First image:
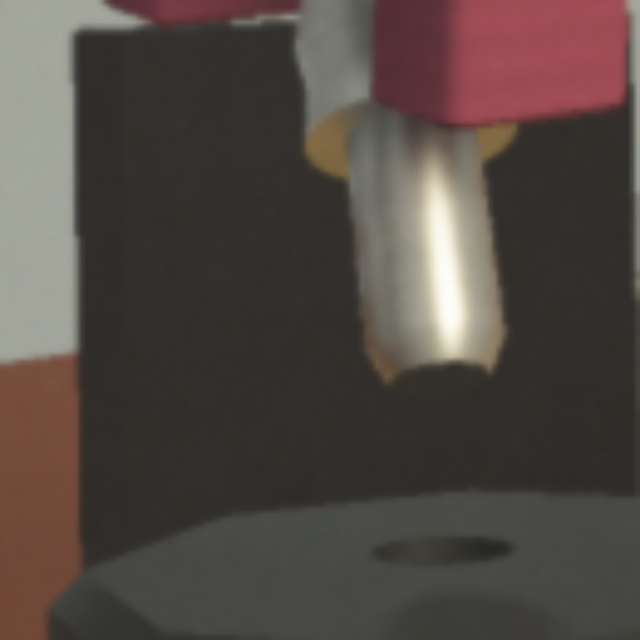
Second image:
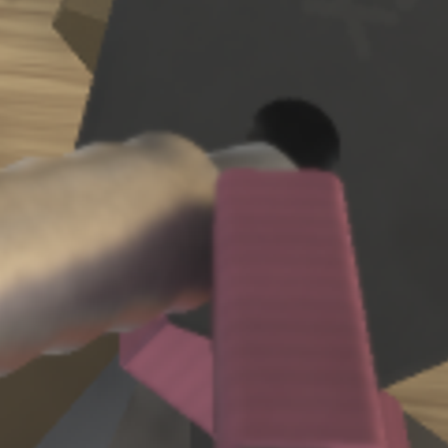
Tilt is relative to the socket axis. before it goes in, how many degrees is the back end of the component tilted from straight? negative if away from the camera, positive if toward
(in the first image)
-26°
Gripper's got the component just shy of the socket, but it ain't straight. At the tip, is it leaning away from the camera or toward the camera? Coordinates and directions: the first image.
Toward
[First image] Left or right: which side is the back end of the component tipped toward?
Left
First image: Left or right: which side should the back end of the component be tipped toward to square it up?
Right
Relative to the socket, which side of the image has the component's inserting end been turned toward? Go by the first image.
Right
